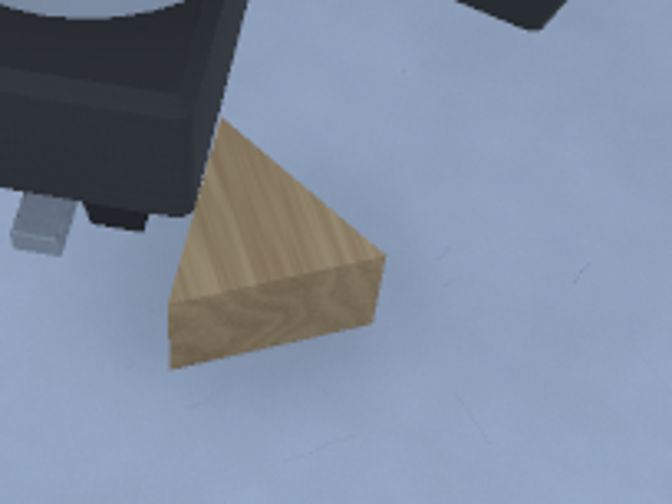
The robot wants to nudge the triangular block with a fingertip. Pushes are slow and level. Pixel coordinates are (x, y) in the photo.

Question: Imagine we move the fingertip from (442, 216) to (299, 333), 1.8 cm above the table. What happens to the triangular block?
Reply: It slides, and turns clockwise by about 50° (seen from above).

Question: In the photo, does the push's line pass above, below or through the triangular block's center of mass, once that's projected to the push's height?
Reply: Below it

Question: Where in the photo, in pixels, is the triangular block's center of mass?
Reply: (255, 258)

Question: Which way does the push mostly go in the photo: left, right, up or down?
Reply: left
